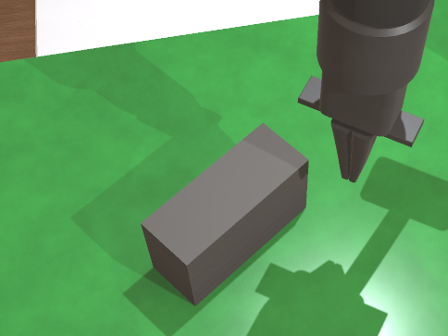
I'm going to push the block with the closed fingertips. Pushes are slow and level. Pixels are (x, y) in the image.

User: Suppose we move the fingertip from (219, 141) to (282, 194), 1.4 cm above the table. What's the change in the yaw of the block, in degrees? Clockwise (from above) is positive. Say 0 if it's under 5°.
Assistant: 32
